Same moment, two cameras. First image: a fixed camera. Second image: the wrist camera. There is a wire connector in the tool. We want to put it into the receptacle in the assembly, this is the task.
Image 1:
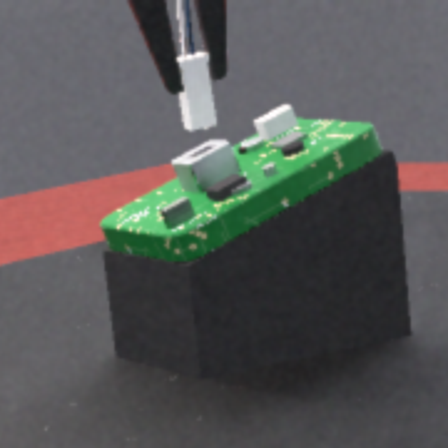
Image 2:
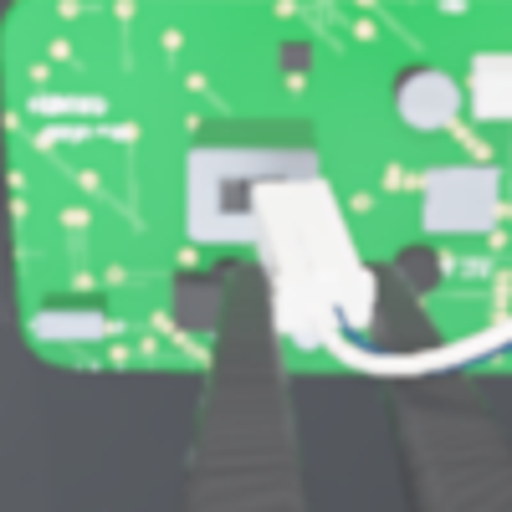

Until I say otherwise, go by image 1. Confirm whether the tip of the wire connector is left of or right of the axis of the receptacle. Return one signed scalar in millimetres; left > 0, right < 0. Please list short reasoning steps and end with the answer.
Leading end at (200, 127), receptacle at (200, 152)
Gap along the axis ≈ 5.6 mm
Pushed straight in, it lands at (208, 145)
Its miss has a component of 9.6 px right
Scale that way ≈ 3.48 px/mm
Offset = 9.6 / 3.48 = 2.8 mm
Answer: -2.8
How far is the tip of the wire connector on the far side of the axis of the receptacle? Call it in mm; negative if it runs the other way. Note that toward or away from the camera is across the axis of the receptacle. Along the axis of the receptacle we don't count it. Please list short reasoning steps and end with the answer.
Image 1: leading end at (200, 127), receptacle at (200, 152)
Image 2: leading end at (287, 201), receptacle at (252, 196)
Let g be the gap along the axis, d the offset away from image 1's camera, and s the offset to the right in image 1
s ≈ 2.7 mm
In image 1 it looks 6.4 mm out along the axis: 0.97 g + 0.24 d = 6.4
In image 2 it looks 0.4 mm out along the axis: 0.46 g - 0.82 d + 0.33 s = 0.4
Solving: g = 5.7 mm, d = 3.8 mm
Answer: 3.8
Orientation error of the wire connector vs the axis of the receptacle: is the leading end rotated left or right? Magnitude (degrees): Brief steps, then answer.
Leading end at (200, 127)
20 mm back along its center line: (189, 57)
If it were straight, that would be at (174, 61)
The difference has a component of 15.4 px right
At about 3.53 px/mm, that's 15.4 / 3.53 = 4.4 mm
Its back end leans asin(4.4 / 20) = 13° that way, so its leading end points left
Answer: 13° left
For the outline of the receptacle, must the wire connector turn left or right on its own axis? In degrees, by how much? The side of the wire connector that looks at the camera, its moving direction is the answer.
3° right
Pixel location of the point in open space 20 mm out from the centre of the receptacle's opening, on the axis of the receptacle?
(174, 86)
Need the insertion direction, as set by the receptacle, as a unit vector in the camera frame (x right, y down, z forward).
[0.34, 0.83, 0.44]
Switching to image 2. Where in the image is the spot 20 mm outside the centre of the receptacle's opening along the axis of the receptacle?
(246, 283)
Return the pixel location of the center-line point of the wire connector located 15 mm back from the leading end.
(314, 277)
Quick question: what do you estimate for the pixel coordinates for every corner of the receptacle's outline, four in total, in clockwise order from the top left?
(217, 176), (287, 176), (287, 215), (217, 215)
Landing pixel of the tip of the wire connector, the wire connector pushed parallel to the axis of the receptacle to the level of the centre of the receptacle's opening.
(287, 179)
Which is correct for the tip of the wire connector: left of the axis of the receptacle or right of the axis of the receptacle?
right
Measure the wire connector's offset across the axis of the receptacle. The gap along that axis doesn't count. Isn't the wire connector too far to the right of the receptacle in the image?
Yes
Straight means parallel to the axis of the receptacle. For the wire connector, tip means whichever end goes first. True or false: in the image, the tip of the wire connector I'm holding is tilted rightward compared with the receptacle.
False
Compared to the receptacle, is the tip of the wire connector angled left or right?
Left.
